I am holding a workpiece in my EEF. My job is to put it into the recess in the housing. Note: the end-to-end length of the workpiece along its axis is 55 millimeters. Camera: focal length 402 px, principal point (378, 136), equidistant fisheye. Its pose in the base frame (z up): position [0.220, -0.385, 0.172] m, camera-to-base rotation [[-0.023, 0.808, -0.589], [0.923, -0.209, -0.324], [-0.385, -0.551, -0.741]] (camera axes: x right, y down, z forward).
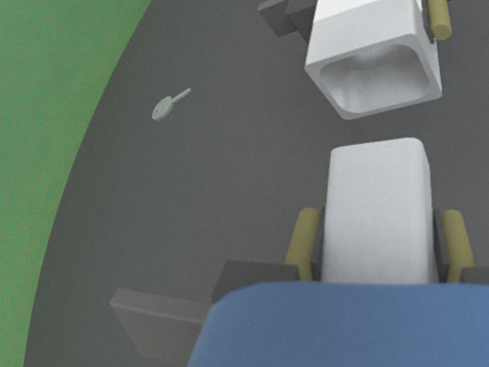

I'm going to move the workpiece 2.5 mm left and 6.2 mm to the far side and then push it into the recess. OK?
No. That move goes the wrong way. Twist the workpiece 7° counterclockwise, as seen from its rear end. Move the workpiece 2.5 mm left and 6.2 mm to the near side. Then slide it straight in.
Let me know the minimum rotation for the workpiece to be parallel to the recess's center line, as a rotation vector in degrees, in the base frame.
[0, 0, 0]
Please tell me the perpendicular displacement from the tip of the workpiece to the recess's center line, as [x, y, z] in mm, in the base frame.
[0.1, 0.2, 6.7]
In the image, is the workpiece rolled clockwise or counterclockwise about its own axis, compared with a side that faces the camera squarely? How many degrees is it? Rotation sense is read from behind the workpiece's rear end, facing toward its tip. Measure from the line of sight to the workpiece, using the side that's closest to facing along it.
counterclockwise, 15°
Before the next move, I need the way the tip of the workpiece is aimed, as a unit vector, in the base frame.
[-1.00, 0.00, 0.02]
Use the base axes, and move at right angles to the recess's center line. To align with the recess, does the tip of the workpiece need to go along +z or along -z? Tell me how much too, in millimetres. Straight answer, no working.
+z, 6.7 mm
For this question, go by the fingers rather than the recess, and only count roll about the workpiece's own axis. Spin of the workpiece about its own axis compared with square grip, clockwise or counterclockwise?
counterclockwise
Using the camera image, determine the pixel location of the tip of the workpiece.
(381, 159)
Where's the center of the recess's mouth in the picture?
(375, 81)
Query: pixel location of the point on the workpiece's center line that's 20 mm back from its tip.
(380, 217)
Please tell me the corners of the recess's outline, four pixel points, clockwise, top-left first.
(311, 68), (410, 39), (435, 94), (347, 116)
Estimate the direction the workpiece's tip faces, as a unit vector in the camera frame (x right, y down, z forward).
[0.02, -0.82, 0.57]
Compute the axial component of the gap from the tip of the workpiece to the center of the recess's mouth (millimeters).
28.0 mm
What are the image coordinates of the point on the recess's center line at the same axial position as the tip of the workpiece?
(373, 149)
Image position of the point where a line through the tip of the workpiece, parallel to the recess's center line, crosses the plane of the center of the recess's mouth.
(382, 93)
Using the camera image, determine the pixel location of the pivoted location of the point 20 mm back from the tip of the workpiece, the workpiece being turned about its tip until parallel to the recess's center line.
(380, 217)
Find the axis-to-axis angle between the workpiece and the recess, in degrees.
0°
